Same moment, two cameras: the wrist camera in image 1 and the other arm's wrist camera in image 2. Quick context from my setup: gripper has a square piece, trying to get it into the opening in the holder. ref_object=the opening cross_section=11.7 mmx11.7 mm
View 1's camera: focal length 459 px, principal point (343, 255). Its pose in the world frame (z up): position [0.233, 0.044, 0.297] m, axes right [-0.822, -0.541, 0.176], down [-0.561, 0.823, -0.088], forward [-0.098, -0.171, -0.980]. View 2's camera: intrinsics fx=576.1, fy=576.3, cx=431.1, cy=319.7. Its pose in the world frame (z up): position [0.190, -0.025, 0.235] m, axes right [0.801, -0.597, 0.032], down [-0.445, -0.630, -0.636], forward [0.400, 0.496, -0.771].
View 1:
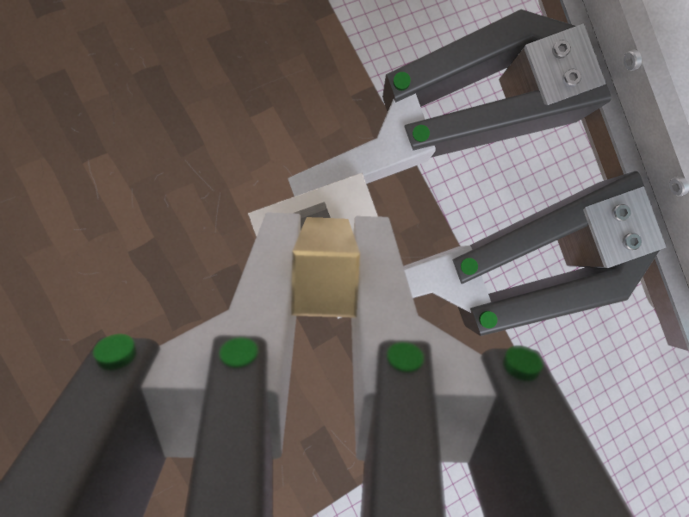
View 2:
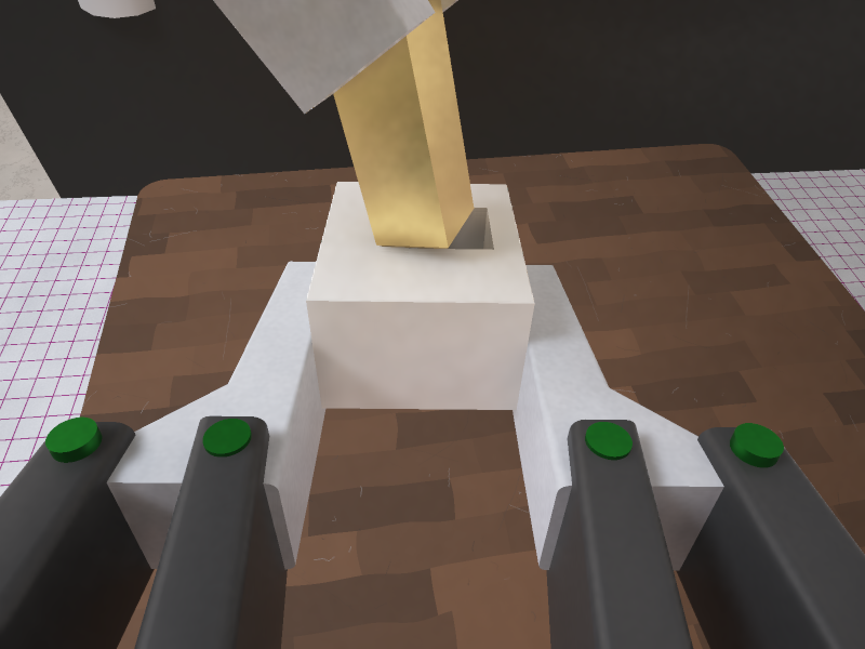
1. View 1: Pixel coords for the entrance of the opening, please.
(311, 230)
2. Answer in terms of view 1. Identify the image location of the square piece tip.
(326, 238)
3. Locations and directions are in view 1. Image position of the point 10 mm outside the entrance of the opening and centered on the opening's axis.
(308, 227)
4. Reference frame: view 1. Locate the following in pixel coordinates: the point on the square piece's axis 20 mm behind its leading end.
(326, 253)
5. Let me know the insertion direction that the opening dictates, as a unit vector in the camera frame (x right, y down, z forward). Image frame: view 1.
[0.00, 0.02, 1.00]
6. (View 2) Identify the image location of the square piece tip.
(426, 229)
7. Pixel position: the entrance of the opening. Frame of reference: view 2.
(450, 227)
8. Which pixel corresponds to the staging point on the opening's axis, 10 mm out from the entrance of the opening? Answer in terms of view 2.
(453, 161)
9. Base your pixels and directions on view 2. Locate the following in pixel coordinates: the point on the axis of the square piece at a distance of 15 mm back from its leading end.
(403, 122)
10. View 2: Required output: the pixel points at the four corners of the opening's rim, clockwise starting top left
(410, 206), (487, 207), (494, 249), (408, 248)
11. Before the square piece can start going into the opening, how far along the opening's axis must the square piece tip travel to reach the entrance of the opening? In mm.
1.4 mm
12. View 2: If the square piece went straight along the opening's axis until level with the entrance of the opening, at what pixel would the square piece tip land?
(426, 238)
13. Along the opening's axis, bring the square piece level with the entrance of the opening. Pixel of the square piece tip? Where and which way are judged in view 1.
(326, 238)
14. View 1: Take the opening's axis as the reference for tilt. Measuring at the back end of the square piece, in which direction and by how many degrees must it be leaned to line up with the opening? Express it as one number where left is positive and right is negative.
+2°
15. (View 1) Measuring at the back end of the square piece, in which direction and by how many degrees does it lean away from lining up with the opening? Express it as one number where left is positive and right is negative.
-2°
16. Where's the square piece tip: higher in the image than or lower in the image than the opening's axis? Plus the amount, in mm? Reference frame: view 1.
lower, 2.1 mm
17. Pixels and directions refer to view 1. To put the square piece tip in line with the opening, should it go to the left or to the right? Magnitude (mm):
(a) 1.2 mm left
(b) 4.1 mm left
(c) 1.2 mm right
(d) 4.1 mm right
b
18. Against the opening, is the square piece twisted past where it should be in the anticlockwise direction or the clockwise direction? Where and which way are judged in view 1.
clockwise
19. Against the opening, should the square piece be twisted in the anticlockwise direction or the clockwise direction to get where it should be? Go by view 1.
anticlockwise
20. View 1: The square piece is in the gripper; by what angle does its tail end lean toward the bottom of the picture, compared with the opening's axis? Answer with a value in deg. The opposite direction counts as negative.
12
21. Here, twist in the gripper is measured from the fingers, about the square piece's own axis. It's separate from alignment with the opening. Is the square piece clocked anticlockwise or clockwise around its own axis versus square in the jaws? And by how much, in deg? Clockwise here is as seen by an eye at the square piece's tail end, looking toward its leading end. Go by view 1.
0 degrees
